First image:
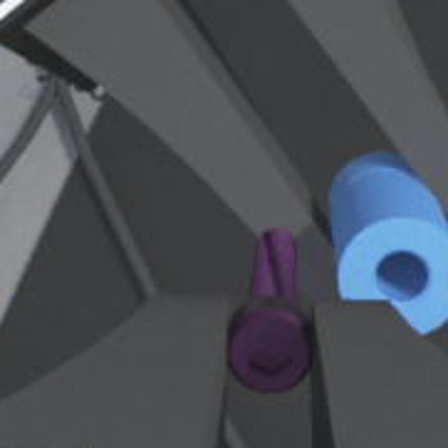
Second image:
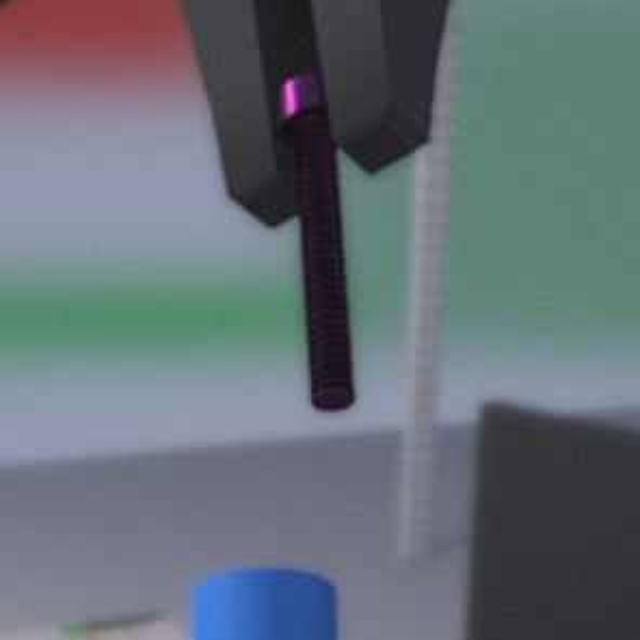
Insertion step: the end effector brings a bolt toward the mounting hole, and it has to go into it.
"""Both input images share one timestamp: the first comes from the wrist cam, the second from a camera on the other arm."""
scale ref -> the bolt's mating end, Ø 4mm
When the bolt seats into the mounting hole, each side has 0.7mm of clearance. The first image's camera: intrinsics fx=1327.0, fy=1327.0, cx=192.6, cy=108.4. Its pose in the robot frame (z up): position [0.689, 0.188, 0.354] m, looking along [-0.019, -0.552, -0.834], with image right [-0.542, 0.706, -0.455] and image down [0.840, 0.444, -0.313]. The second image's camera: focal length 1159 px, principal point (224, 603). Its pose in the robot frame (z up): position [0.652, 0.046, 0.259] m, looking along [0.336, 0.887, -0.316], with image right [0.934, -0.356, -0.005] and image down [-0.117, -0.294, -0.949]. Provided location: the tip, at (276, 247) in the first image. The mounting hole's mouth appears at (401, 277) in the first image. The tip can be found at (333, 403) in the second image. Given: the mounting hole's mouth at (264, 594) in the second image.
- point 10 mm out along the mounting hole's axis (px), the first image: (411, 312)
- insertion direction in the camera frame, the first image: [0.06, -0.20, 0.98]
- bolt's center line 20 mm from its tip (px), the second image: (318, 194)
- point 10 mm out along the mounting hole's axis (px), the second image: (262, 492)
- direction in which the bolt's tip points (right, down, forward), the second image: [0.04, 0.96, -0.29]
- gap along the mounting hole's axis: 11.6 mm
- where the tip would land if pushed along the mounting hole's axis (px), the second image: (338, 533)
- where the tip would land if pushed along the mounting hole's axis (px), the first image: (276, 212)
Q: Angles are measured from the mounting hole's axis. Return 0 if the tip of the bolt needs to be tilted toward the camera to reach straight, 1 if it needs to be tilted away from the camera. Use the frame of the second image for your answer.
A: 0
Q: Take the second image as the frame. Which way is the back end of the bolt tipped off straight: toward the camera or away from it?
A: The back end is tipped toward the camera.
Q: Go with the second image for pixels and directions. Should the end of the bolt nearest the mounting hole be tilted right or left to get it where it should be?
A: left
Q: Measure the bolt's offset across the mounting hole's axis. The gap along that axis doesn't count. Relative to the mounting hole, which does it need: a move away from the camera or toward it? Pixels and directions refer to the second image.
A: away
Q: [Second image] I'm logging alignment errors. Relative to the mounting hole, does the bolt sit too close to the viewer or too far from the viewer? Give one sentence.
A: It sits too close to the viewer.
